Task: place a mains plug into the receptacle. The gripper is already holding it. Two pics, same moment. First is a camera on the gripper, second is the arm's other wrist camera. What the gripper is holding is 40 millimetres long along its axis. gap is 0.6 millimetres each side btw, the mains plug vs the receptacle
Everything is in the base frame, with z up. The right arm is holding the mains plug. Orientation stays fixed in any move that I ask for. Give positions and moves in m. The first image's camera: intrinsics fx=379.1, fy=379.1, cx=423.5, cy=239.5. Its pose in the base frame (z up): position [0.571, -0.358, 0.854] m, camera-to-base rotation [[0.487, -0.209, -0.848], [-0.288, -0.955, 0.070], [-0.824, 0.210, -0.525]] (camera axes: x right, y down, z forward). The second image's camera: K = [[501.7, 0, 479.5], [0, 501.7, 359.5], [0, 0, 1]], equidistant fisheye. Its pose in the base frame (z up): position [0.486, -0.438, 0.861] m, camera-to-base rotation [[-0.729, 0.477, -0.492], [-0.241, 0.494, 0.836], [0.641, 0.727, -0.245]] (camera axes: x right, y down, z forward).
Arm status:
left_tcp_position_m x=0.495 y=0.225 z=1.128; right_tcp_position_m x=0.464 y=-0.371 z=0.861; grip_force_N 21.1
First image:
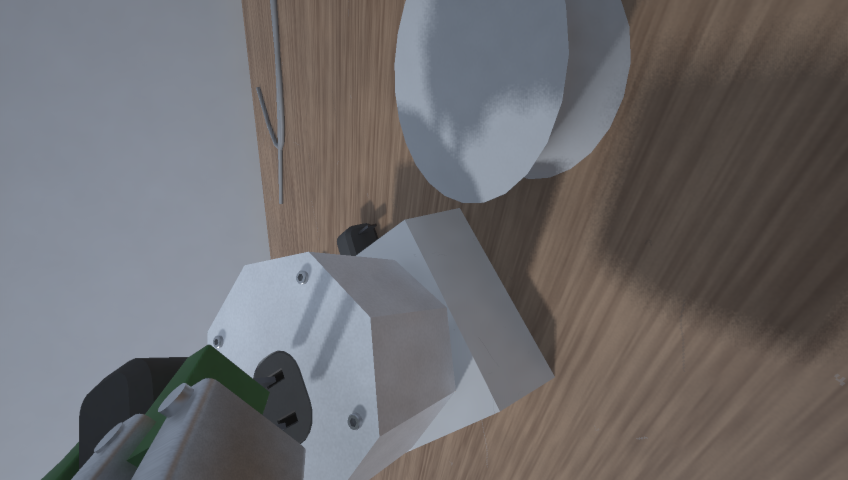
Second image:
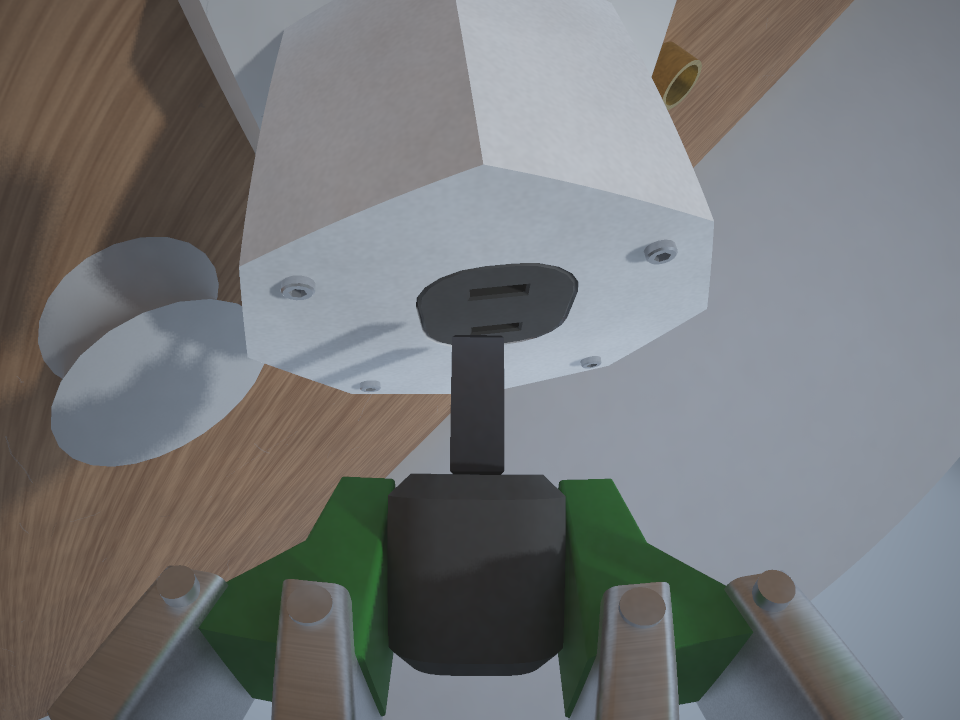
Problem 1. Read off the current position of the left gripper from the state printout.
x=0.495 y=0.225 z=1.128
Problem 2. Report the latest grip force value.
21.1 N
